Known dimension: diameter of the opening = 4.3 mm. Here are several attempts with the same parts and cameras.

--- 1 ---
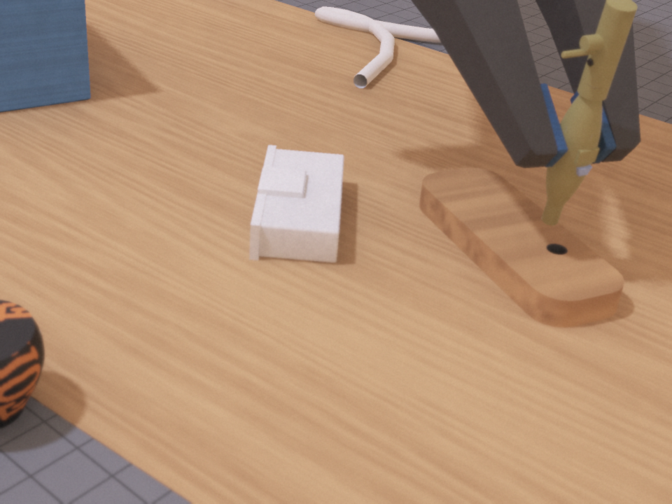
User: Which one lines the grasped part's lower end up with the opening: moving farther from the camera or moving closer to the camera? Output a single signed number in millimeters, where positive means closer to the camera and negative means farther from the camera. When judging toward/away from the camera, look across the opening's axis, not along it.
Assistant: +3.4
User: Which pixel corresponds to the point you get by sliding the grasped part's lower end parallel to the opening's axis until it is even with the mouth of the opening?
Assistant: (545, 239)
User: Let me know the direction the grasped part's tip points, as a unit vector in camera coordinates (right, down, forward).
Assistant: [-0.11, 0.75, 0.66]

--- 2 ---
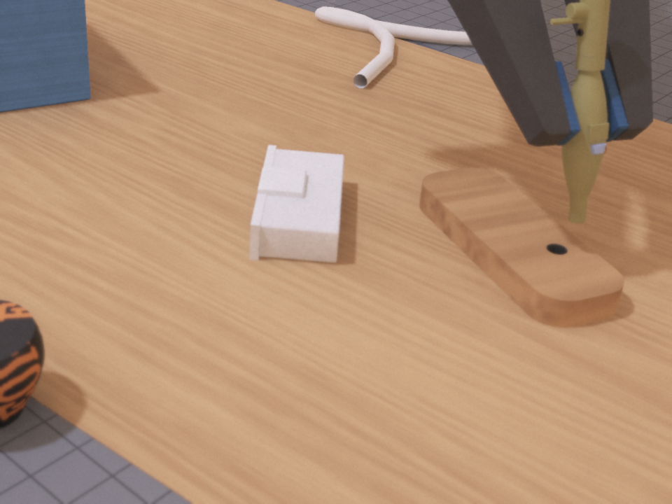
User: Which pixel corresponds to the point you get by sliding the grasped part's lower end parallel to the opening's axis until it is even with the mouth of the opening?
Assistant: (570, 250)
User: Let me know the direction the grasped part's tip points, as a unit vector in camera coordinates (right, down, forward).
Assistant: [0.01, 0.93, 0.36]

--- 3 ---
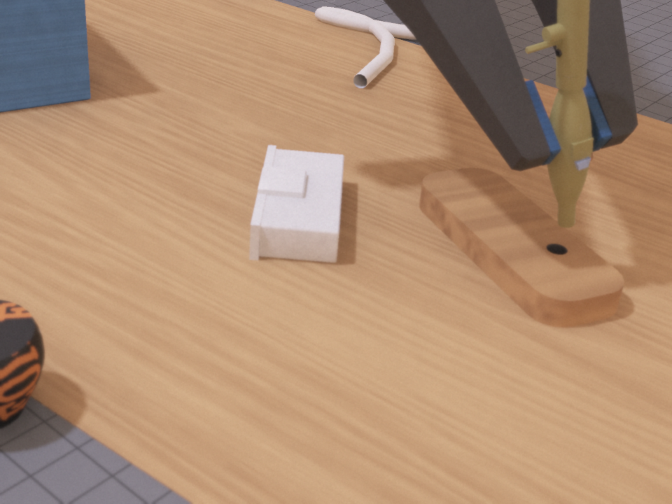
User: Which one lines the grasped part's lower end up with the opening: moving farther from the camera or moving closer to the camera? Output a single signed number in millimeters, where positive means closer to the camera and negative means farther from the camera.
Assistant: -0.9
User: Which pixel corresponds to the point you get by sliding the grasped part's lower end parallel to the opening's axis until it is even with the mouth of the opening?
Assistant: (559, 251)
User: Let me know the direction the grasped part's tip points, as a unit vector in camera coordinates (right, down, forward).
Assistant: [0.11, 0.81, 0.57]

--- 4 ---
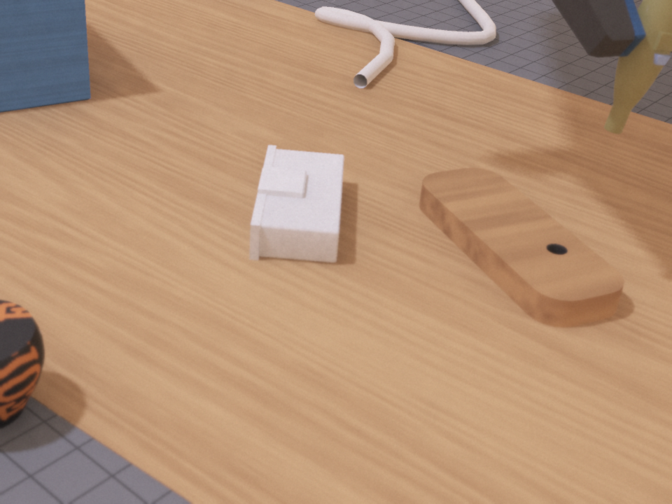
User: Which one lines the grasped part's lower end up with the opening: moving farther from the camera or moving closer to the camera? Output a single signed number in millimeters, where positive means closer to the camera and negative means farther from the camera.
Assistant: -0.2
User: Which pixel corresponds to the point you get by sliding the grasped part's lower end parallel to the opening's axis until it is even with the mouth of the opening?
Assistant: (581, 255)
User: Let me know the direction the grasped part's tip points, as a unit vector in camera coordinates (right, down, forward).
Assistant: [-0.23, 0.85, 0.48]
